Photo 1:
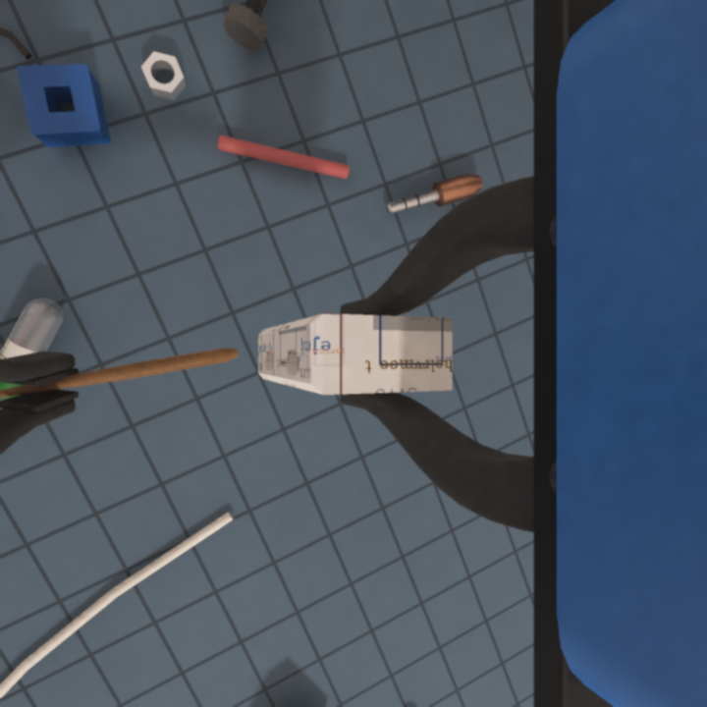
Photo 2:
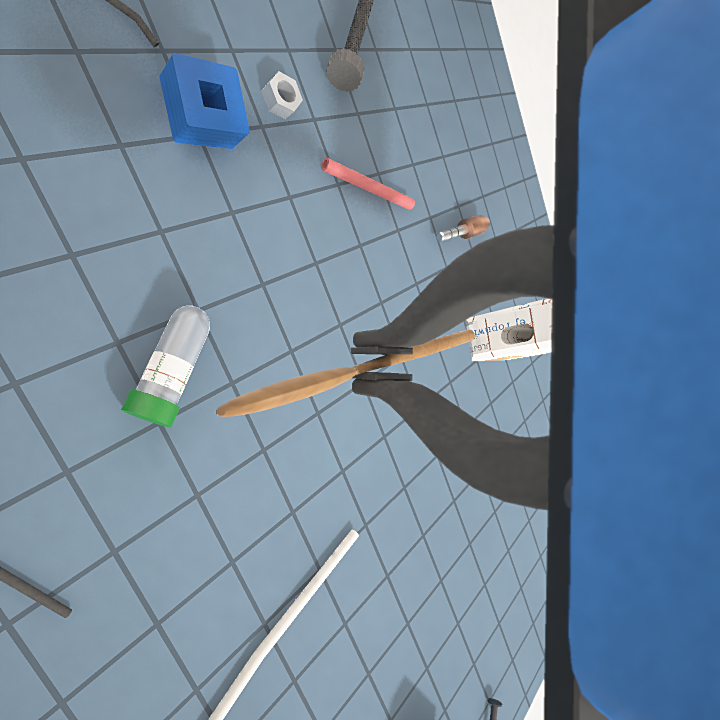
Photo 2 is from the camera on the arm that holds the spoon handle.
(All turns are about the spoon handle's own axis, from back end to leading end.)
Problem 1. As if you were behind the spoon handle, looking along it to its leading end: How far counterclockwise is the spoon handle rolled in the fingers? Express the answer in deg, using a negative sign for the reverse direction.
13
